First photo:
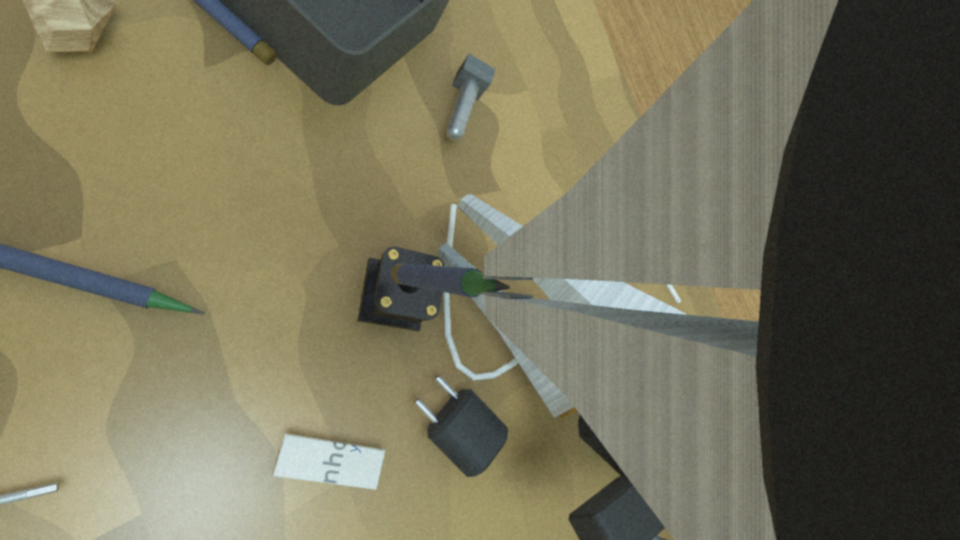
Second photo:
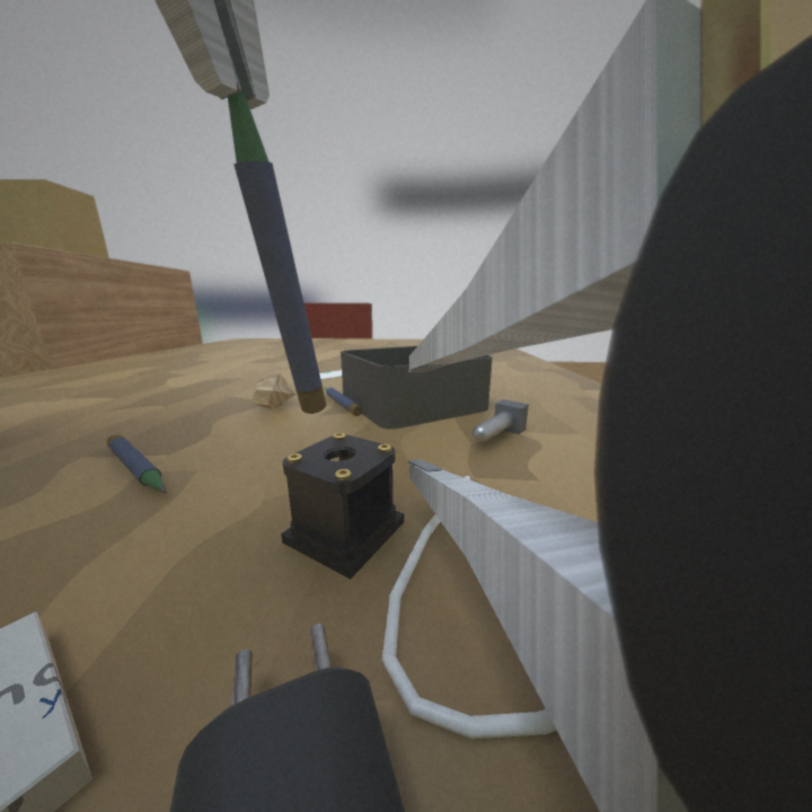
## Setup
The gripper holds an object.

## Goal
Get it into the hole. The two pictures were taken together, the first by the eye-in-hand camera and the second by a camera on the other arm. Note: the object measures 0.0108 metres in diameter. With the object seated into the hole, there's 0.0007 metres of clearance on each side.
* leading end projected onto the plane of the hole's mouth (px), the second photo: (318, 450)
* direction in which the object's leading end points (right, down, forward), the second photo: [0.06, 0.85, 0.52]
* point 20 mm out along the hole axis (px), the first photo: (420, 273)
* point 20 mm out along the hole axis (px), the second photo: (337, 410)
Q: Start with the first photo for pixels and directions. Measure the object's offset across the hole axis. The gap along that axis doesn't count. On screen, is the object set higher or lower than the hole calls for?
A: lower
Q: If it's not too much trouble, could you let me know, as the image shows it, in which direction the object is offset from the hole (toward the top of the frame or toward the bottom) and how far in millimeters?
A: Toward the bottom of the frame, 1 mm
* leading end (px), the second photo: (314, 408)
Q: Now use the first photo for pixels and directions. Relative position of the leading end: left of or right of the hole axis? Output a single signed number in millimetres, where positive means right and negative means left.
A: -11
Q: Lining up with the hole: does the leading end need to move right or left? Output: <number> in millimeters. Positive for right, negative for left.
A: 11
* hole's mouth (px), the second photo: (339, 453)
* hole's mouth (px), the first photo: (409, 281)
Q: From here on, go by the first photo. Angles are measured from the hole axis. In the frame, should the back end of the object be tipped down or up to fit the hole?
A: up
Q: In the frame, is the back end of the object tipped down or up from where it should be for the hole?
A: down
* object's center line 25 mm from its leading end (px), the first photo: (416, 275)
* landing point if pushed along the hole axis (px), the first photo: (390, 281)
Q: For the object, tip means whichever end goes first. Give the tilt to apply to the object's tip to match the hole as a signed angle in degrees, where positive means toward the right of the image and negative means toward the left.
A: +3°
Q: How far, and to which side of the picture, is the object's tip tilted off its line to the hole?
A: 3° to the left
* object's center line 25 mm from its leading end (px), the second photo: (301, 354)
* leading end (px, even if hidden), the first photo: (400, 273)
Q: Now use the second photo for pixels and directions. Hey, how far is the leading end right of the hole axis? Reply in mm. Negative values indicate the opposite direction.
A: -9
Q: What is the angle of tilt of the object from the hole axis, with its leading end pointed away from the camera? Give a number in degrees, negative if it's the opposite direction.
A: 13
